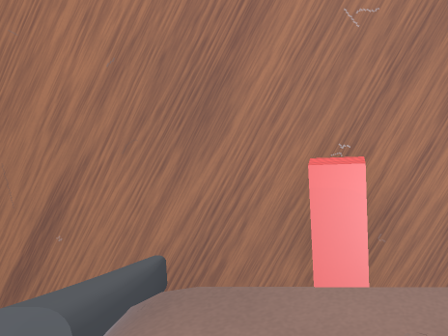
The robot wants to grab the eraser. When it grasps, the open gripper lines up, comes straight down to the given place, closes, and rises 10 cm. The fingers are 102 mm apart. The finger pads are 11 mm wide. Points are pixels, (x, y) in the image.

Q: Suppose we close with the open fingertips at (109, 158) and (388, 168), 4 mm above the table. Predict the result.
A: A finger catches its edge, and pushes it aside.
